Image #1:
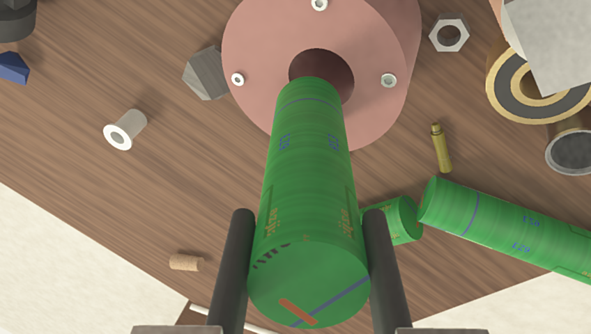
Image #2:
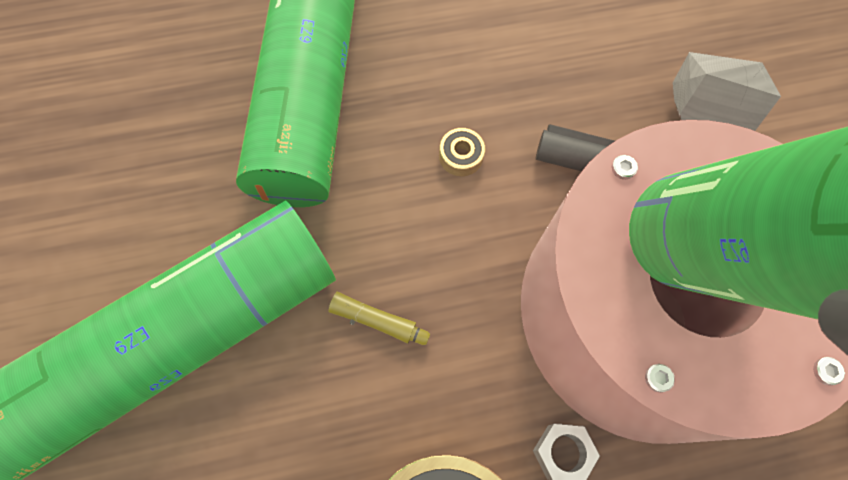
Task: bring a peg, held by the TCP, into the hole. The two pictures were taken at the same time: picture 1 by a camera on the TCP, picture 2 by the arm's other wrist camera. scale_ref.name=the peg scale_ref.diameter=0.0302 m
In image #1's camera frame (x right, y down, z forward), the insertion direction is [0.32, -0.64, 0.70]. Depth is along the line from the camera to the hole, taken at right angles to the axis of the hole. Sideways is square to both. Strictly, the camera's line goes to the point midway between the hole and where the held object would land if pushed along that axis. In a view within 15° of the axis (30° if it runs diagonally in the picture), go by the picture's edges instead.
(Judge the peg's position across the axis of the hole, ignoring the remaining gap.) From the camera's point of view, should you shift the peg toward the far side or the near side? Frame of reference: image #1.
The near side
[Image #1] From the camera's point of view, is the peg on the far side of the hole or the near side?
The far side
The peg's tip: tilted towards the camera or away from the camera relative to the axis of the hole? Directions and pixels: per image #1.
Away
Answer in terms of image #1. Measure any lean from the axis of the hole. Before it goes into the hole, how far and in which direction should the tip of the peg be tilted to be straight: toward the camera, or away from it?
17° toward the camera
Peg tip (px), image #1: [308, 107]
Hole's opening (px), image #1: [320, 80]
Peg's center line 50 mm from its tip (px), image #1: [308, 163]
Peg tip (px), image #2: [687, 230]
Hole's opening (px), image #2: [708, 278]
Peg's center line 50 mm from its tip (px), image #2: [798, 228]
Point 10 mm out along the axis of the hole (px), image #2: [727, 267]
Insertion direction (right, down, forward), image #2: [-0.03, 0.34, 0.94]
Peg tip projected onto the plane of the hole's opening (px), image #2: [679, 237]
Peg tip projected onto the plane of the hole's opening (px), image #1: [311, 101]
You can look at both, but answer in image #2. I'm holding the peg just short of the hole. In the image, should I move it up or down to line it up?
down
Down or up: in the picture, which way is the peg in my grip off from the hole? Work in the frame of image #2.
up
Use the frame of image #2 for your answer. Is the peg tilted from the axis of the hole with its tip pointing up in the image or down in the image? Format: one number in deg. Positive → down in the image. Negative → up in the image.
-15
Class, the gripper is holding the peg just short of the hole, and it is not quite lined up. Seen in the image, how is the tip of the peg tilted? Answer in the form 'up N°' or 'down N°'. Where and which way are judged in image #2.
up 15°
